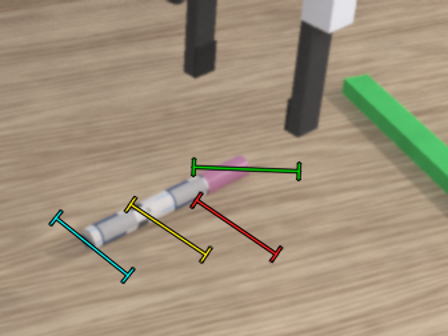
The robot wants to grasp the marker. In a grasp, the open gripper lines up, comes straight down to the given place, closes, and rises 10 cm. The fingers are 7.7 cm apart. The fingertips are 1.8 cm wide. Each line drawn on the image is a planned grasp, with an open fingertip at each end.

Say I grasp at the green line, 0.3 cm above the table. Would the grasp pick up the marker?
No.
